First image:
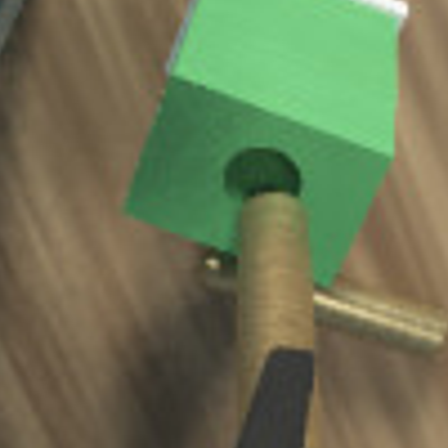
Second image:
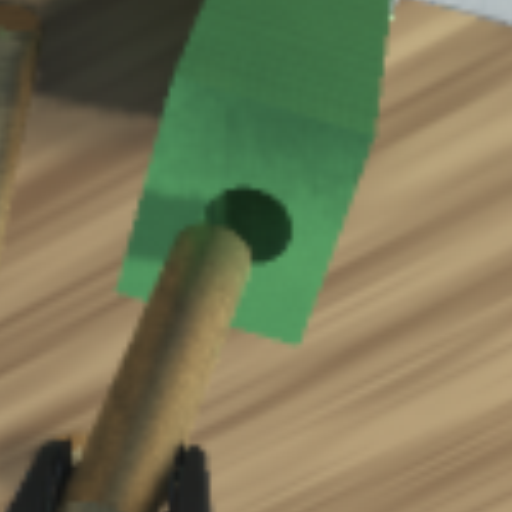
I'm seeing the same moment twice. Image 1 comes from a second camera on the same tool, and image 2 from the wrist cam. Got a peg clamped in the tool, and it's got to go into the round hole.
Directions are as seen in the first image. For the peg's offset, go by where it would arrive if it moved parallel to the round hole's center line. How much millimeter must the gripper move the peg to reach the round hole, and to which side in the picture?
2.5 mm to the left
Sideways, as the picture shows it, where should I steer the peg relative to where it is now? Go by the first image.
Further left
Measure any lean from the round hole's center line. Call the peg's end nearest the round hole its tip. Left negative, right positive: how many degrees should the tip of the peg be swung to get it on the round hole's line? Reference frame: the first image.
7°
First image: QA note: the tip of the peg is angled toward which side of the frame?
Left
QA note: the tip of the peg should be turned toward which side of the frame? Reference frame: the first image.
Right
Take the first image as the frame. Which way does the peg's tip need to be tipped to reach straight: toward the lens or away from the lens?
Away from the lens, by 5°.
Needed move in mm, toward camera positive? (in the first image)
3.8 mm
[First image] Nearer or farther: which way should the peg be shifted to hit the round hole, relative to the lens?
Nearer
